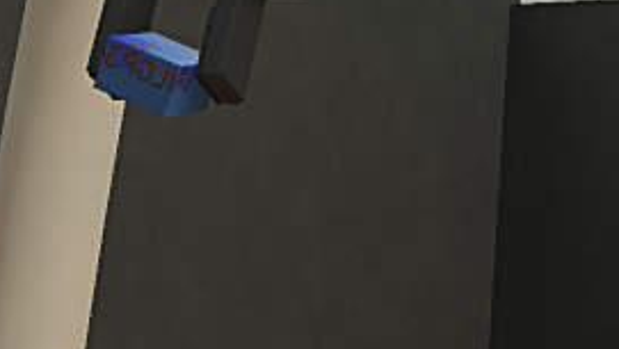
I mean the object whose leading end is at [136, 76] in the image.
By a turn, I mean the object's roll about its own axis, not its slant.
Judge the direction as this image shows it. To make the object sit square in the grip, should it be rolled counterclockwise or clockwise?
Counterclockwise
